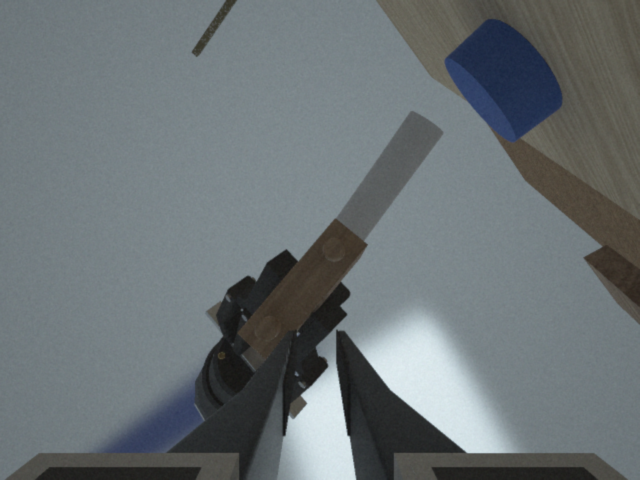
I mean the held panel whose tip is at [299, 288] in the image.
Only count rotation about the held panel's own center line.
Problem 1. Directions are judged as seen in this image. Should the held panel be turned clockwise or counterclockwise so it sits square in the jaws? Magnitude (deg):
clockwise, 6.1°
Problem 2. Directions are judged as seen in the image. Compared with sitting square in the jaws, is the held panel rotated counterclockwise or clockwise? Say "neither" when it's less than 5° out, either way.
counterclockwise
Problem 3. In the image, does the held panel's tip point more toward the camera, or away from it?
toward
